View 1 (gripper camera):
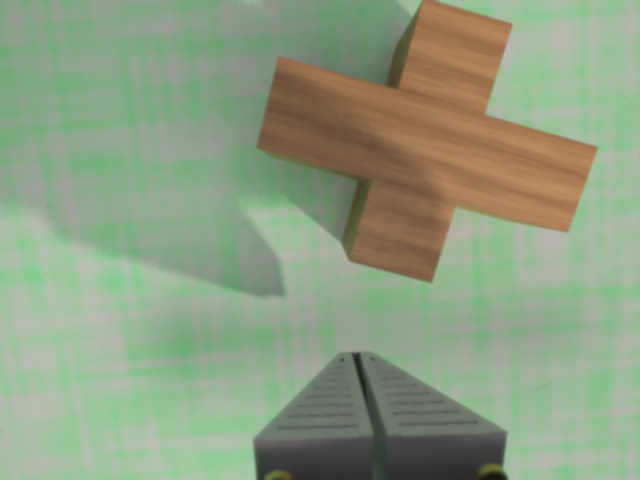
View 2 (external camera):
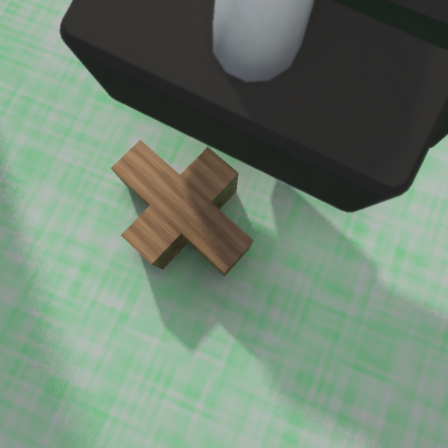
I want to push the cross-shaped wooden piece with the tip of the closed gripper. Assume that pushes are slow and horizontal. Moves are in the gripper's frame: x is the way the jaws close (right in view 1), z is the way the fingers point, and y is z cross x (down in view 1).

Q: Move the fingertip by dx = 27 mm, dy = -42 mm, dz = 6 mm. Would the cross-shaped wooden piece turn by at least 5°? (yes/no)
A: yes
